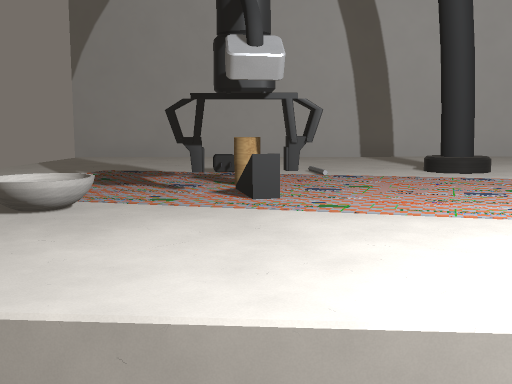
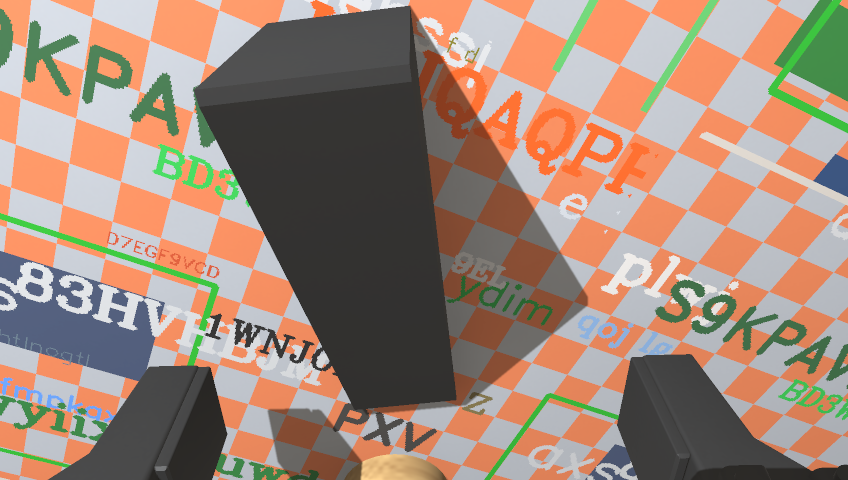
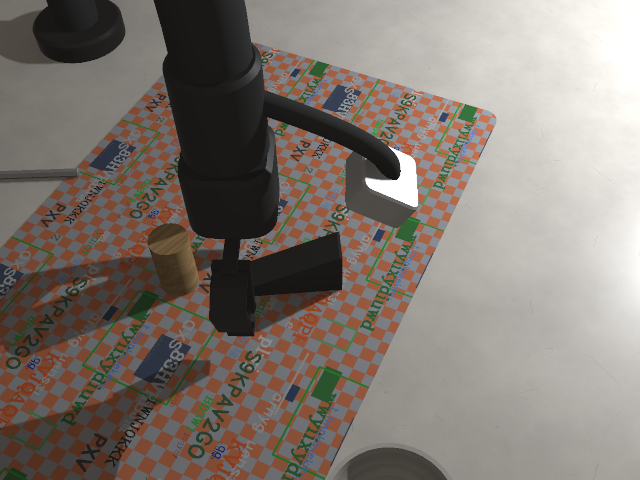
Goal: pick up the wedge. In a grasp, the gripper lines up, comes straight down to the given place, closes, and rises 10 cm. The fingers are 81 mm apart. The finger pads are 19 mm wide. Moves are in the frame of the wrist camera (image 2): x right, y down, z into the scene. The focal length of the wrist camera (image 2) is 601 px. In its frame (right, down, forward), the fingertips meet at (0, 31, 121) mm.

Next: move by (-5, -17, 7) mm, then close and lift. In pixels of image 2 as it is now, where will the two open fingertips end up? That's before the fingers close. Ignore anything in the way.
(205, 312) and (586, 304)

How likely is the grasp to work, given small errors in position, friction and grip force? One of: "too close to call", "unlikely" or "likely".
likely
